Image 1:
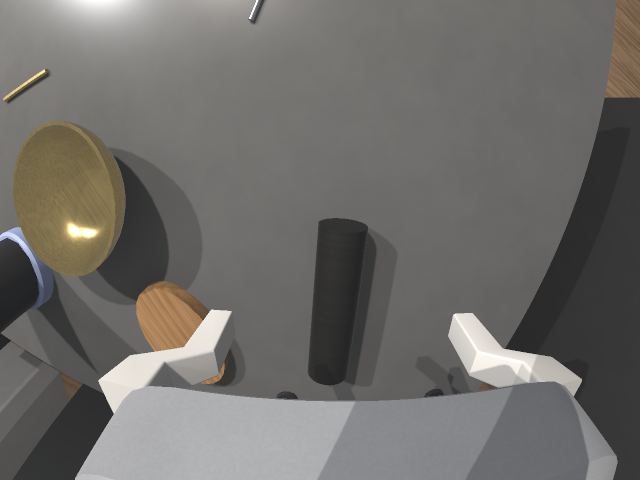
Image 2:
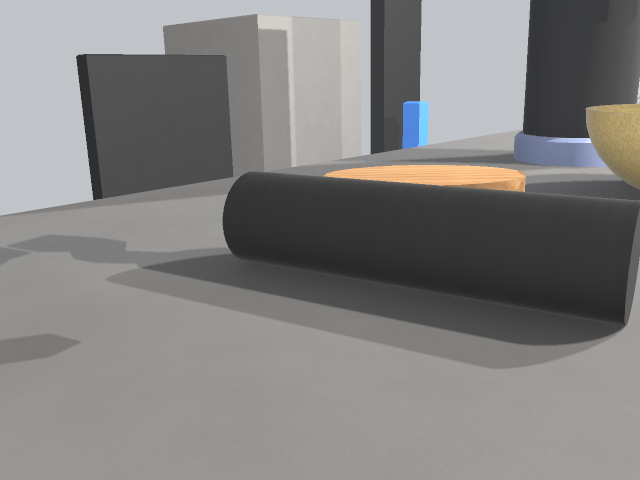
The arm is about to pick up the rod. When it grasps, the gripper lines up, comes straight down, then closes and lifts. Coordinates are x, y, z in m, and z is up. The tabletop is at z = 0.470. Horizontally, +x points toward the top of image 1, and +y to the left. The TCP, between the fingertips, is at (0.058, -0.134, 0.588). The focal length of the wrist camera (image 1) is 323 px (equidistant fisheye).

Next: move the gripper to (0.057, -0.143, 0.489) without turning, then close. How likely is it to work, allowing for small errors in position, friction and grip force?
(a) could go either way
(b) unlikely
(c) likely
a
